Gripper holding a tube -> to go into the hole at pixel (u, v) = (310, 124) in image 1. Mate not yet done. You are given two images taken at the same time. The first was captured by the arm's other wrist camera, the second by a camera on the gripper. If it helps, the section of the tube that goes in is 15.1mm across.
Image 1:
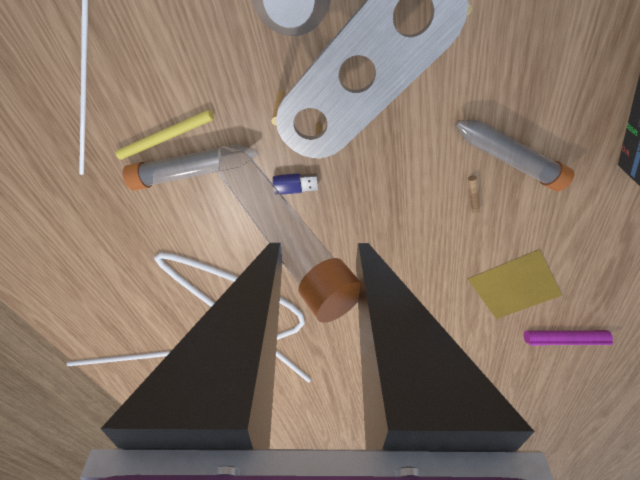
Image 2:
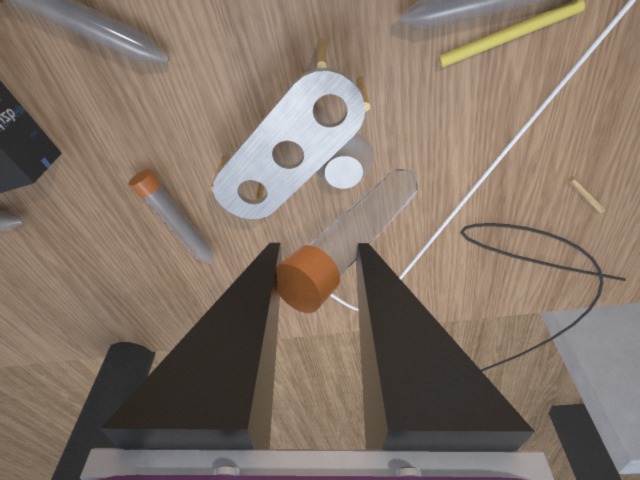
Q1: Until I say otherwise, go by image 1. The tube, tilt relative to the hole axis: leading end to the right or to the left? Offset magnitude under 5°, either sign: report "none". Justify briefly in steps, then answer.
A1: Leading end at (222, 150)
50 mm back along its center line: (276, 219)
If it were straight, that would be at (196, 223)
The difference has a component of 77.1 px to the right
At about 2.82 px/mm, that's 77.1 / 2.82 = 27.3 mm
Its tail end leans asin(27.3 / 50) = 33° that way, so its leading end points to the left
=> Left
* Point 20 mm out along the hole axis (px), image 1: (309, 142)
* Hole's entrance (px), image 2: (330, 111)
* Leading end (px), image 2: (412, 173)
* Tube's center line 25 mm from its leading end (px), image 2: (390, 195)
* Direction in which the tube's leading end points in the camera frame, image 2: [0.54, -0.49, 0.68]
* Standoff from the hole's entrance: 44.1 mm
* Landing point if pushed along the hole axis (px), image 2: (399, 128)
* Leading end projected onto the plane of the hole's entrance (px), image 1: (238, 107)
